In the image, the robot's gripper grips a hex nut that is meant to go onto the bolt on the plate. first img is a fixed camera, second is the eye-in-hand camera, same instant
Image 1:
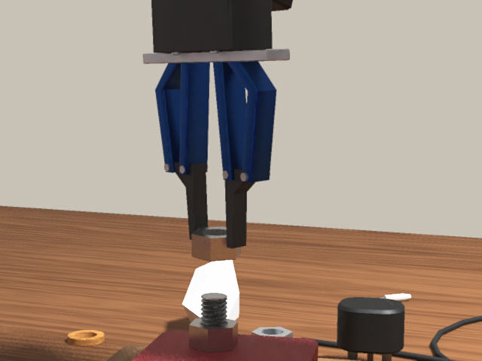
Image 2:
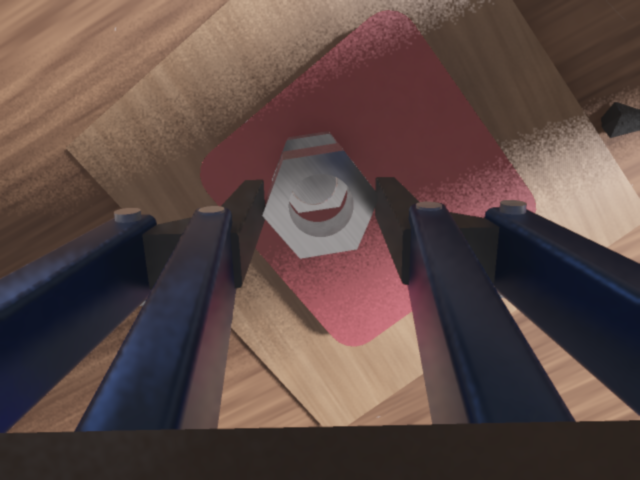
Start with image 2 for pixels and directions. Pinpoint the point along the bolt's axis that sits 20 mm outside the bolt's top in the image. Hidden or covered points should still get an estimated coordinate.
(312, 193)
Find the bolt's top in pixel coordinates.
(313, 181)
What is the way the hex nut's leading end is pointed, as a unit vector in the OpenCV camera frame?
[-0.07, -0.31, 0.95]
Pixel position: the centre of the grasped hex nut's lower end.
(317, 193)
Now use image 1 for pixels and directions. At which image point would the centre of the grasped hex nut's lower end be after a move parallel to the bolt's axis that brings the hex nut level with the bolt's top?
(216, 295)
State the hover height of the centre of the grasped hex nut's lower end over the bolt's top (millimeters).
23.6 mm
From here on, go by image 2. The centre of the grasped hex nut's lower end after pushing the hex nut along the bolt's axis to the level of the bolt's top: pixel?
(317, 180)
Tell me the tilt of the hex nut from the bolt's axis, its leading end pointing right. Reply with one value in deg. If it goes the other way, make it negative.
-4
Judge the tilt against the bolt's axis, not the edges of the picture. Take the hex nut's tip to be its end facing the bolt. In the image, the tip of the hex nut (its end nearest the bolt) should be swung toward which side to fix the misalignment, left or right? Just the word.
right
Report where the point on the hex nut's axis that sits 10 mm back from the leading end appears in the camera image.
(320, 202)
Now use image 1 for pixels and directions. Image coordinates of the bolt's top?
(214, 295)
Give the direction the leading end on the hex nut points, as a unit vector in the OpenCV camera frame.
[-0.01, 0.98, 0.18]
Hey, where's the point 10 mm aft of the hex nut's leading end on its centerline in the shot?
(216, 238)
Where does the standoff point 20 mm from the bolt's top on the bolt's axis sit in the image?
(214, 261)
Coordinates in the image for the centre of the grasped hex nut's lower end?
(216, 255)
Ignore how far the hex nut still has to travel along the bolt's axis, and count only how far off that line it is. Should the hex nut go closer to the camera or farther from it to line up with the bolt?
Farther
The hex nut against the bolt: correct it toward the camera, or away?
away
